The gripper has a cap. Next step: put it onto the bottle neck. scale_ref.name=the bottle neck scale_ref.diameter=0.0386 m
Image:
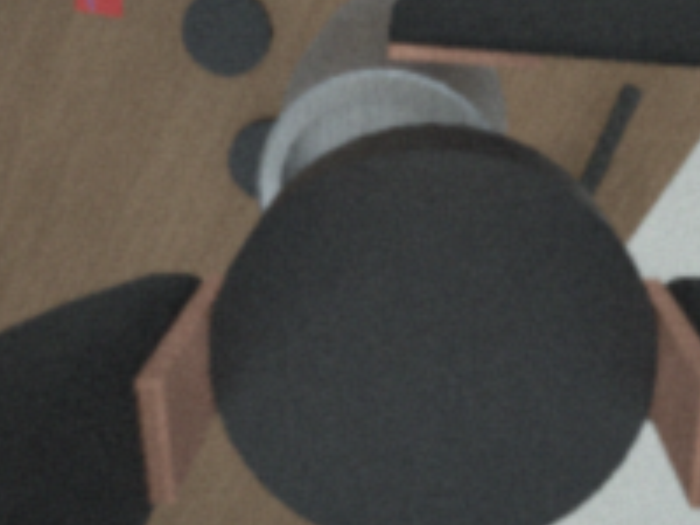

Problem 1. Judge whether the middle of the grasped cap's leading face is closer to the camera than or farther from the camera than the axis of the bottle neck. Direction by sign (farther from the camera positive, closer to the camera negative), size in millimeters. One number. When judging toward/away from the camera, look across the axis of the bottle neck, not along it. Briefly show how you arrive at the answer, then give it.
Leading end at (433, 316), bottle neck at (383, 196)
Gap along the axis ≈ 39.5 mm
Pushed straight on, it lands at (433, 194)
Its miss has a component of 6.4 px closer to the camera
Scale that way ≈ 6.18 px/mm
Offset = 6.4 / 6.18 = 1.0 mm
So: -1.0
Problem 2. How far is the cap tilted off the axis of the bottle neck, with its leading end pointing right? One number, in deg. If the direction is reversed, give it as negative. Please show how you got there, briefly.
Leading end at (433, 316)
10 mm back along its center line: (432, 358)
If it were straight, that would be at (433, 364)
The difference has a component of 0.9 px left
At about 10.19 px/mm, that's 0.9 / 10.19 = 0.1 mm
Its rear end leans asin(0.1 / 10) = 1° that way, so its leading end points right
So: 1
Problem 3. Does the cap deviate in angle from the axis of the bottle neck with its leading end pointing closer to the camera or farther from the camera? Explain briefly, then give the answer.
If it were straight, the cap would be seen about 28° from end-on
It's seen about 24° from end-on
Its rear end leans 28 - 24 = 4° closer to the camera, so its leading end points farther from the camera
So: farther
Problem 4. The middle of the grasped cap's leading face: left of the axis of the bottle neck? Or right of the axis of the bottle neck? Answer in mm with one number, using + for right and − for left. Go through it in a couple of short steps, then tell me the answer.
Leading end at (433, 316), bottle neck at (383, 196)
Gap along the axis ≈ 39.5 mm
Pushed straight on, it lands at (433, 194)
Its miss has a component of 49.7 px right
Scale that way ≈ 6.57 px/mm
Offset = 49.7 / 6.57 = 7.6 mm
So: 7.6
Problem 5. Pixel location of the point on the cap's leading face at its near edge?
(451, 123)
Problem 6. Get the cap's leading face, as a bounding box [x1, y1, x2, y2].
[236, 123, 629, 483]
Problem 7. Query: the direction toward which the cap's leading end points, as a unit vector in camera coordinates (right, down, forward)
[0.01, -0.32, 0.95]
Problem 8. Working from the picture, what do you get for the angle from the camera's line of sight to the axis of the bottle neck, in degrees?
20
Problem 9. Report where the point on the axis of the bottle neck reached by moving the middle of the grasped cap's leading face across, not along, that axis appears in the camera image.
(363, 319)
